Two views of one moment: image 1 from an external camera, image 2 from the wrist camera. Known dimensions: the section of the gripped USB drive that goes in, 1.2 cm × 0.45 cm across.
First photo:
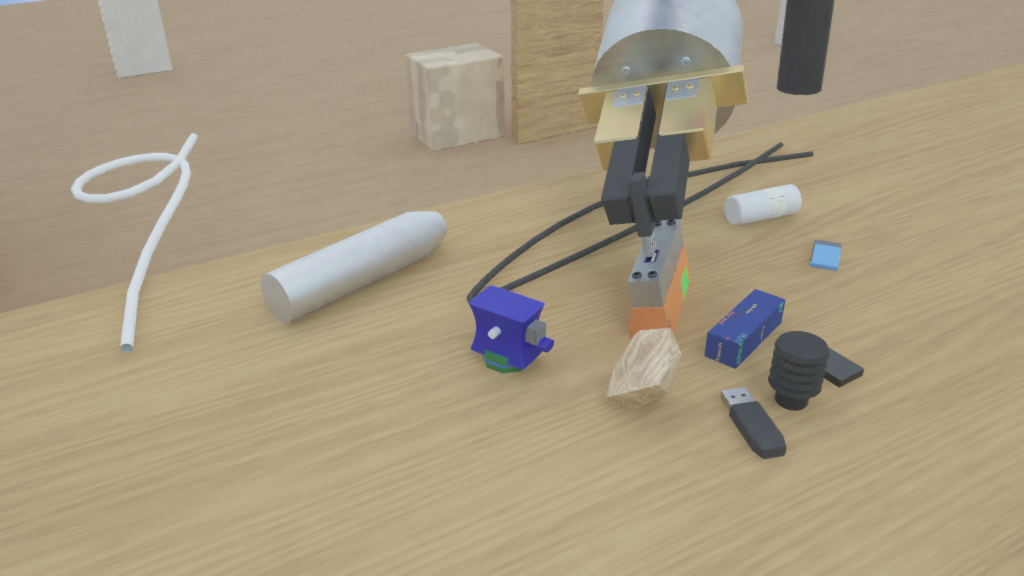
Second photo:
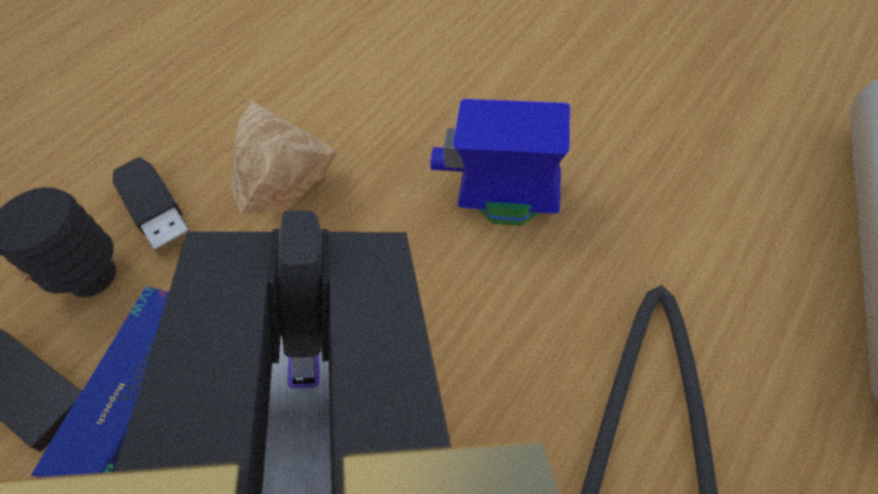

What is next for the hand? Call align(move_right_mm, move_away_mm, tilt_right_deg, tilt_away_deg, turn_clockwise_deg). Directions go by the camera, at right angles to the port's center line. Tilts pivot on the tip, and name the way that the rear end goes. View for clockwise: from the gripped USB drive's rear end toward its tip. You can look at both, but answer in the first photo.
align(0.0, 0.0, 0, 0, 0)

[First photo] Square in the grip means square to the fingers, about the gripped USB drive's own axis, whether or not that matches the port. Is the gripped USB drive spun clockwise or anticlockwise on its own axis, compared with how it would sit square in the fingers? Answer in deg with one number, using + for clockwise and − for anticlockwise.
0

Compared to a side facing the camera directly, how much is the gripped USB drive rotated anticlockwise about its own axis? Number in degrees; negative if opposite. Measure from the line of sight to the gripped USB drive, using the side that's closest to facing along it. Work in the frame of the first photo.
-15
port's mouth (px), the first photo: (651, 256)
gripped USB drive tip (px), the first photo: (650, 251)
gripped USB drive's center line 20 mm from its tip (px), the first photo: (644, 216)
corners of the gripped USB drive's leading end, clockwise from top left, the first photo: (648, 246), (657, 246), (653, 256), (644, 257)
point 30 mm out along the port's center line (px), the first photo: (642, 203)
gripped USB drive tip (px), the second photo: (303, 352)
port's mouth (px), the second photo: (303, 357)
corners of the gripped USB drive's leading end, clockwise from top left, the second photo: (293, 327), (314, 326), (314, 377), (292, 378)
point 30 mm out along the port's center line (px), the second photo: (301, 285)
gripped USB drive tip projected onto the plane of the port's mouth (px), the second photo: (303, 357)
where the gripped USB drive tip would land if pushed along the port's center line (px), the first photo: (651, 256)
